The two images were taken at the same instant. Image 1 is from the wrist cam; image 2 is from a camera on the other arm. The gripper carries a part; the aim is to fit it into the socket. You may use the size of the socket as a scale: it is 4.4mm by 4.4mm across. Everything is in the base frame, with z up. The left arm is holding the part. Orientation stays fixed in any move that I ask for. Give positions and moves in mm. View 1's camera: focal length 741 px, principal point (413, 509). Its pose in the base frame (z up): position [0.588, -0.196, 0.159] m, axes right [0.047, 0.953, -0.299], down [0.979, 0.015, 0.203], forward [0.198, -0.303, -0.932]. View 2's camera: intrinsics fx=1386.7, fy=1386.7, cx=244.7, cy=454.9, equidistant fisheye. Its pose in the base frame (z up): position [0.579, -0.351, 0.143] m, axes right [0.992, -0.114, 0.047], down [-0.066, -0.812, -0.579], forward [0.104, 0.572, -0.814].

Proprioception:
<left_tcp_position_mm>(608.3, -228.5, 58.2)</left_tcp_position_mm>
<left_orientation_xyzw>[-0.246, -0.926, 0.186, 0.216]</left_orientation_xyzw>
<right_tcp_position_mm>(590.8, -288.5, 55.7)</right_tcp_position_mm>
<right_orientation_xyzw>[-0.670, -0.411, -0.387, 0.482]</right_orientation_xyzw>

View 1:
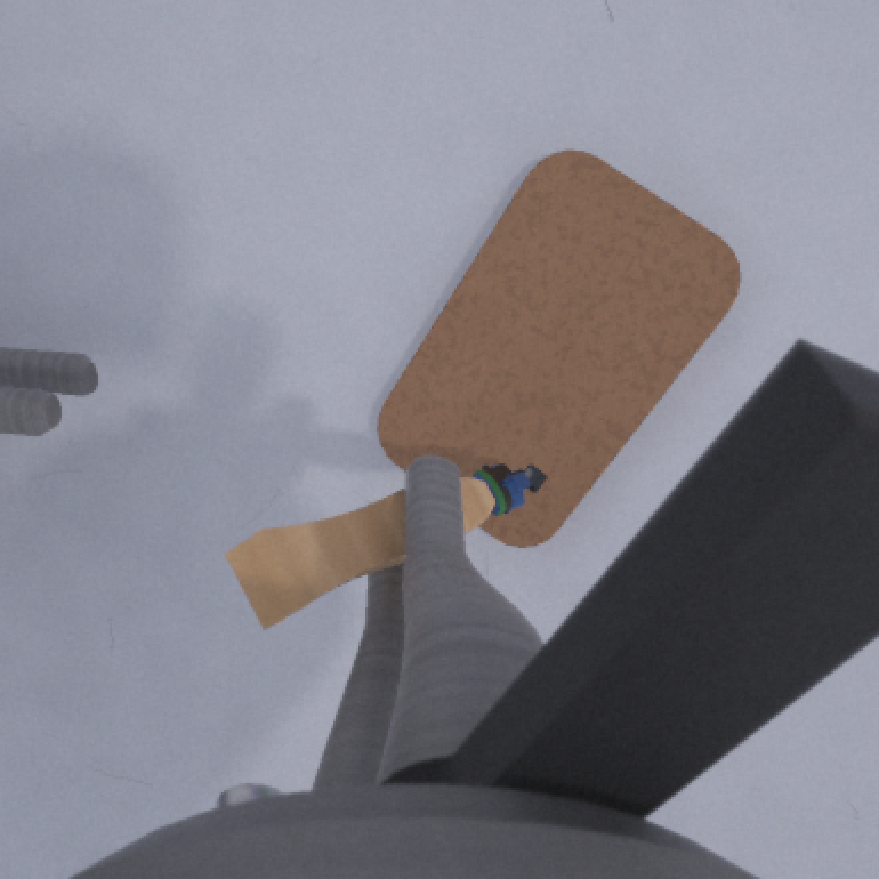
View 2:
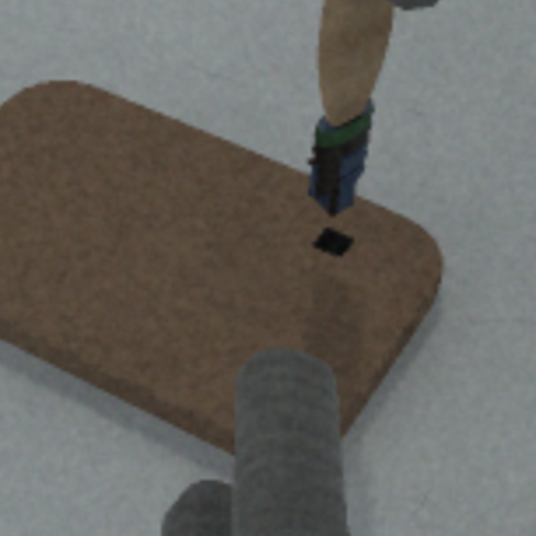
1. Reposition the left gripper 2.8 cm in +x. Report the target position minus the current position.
(28.0, 0.0, 0.0)
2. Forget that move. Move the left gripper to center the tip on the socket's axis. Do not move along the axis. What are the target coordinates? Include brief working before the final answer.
Now at (608.3, -228.5, 58.2)
Move by (1.0, 1.3, 0.0)
x: 608.3 + 1.0 = 609.3
y: -228.5 + 1.3 = -227.2
z: 58.2 + 0.0 = 58.2
Final answer: (609.3, -227.2, 58.2)
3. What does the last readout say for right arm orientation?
[-0.670, -0.411, -0.387, 0.482]
